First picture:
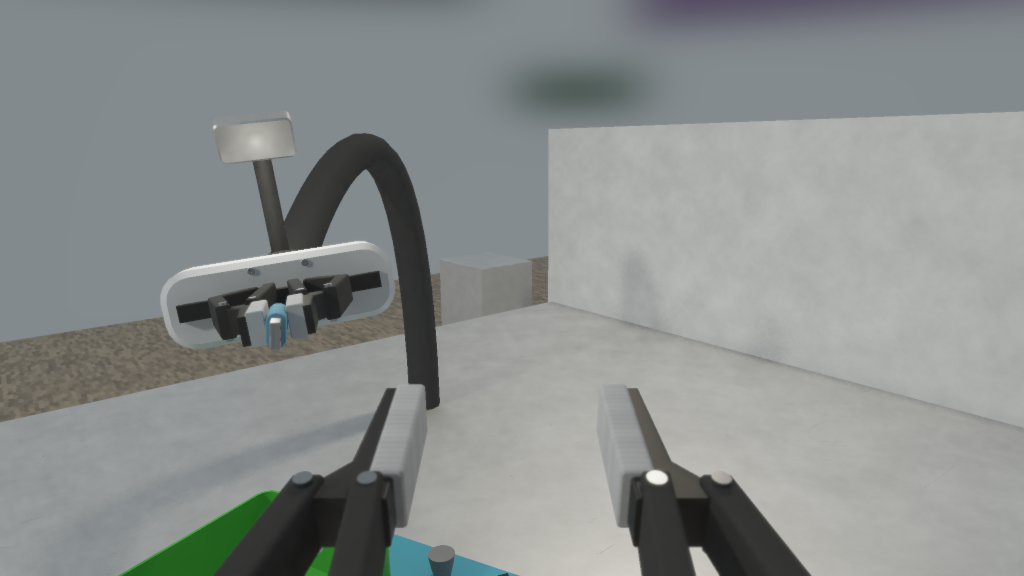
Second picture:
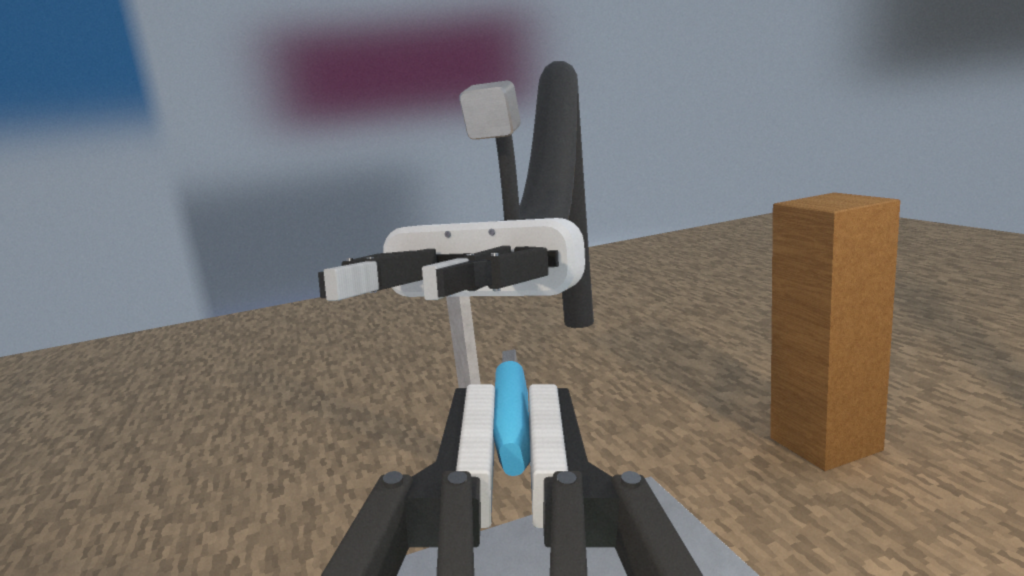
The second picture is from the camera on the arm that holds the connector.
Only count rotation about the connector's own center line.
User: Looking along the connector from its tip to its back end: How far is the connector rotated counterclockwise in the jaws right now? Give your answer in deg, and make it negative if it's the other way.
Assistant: -11

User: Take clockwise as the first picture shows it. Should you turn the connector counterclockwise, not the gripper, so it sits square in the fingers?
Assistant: yes
